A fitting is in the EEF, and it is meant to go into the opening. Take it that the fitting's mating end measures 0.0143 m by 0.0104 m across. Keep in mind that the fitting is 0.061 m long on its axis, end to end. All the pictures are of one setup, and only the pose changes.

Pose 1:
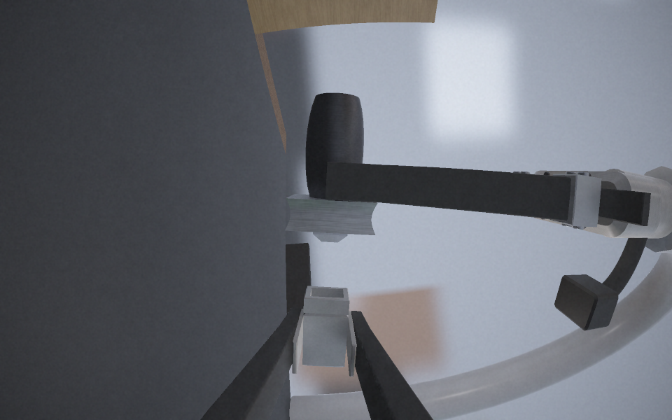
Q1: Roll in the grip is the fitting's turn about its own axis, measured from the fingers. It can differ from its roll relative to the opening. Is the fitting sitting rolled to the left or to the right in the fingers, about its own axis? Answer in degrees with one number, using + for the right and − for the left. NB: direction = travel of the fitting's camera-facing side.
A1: 0

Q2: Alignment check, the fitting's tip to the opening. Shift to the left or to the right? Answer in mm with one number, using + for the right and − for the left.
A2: 0.0

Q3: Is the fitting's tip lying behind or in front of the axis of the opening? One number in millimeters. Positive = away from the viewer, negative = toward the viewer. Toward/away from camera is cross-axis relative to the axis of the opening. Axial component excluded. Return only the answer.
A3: 0.0

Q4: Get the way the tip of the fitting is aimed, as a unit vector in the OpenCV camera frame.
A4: [-0.05, 0.99, 0.11]

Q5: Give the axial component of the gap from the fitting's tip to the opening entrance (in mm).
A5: 23.7

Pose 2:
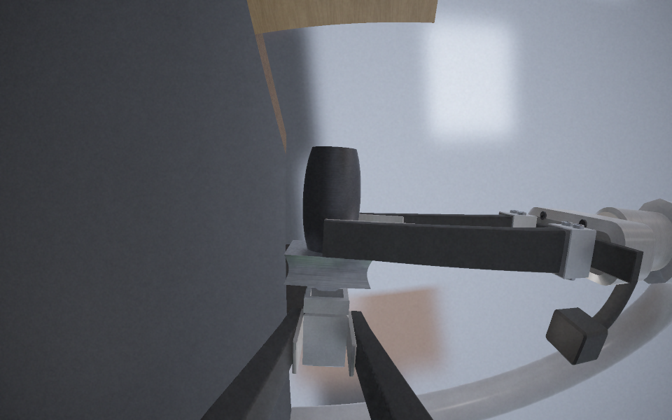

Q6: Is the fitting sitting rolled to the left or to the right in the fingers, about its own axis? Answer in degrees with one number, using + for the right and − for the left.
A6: 0

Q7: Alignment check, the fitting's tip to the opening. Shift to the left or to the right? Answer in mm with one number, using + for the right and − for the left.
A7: 0.1

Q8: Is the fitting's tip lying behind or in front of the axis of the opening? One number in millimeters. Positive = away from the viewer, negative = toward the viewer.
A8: -0.1

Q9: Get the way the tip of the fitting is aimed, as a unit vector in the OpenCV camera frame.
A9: [-0.05, 0.99, 0.11]

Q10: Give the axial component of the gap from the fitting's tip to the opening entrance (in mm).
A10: 1.8

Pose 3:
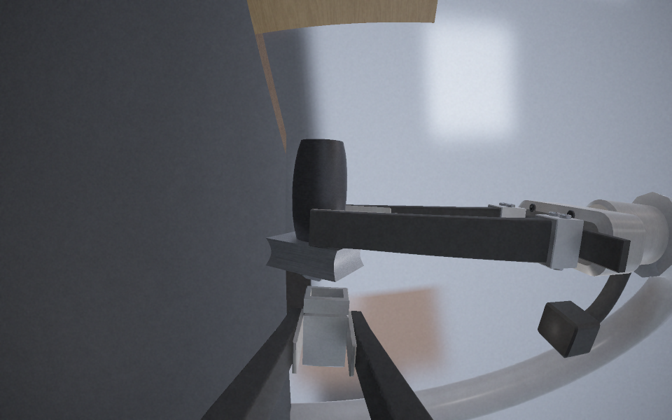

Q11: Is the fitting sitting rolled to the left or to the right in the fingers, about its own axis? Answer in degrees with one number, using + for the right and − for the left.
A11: -28

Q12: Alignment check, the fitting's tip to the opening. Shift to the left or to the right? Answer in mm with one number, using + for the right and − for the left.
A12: 5.5

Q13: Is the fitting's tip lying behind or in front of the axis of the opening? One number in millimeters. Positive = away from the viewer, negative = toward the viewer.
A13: 4.2

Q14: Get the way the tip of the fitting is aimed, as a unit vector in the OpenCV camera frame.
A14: [-0.05, 0.99, 0.11]

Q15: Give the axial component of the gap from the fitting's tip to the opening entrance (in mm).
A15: 5.0

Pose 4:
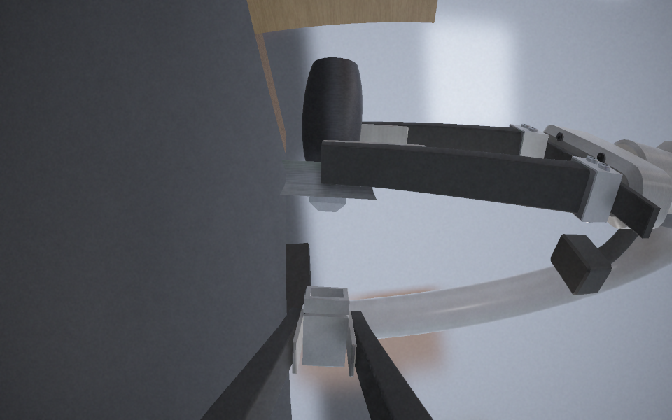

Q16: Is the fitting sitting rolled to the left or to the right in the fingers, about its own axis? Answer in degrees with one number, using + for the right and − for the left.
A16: 2

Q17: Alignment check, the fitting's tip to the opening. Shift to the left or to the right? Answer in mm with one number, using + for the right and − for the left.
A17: 1.7

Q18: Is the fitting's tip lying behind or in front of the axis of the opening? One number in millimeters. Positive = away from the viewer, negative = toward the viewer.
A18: -6.6

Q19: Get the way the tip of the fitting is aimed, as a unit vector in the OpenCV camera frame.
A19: [-0.05, 1.00, 0.07]

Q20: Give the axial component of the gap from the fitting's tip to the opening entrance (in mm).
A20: 37.2
